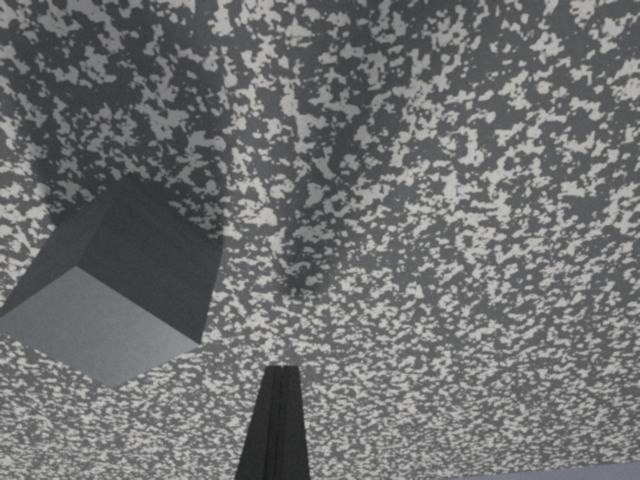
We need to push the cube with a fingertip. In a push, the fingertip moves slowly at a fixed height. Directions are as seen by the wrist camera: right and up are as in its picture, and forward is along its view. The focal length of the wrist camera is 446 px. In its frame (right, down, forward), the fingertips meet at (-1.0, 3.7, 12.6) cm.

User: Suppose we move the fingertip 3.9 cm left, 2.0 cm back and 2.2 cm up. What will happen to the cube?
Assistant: It slides, and turns clockwise by about 40° (seen from above).
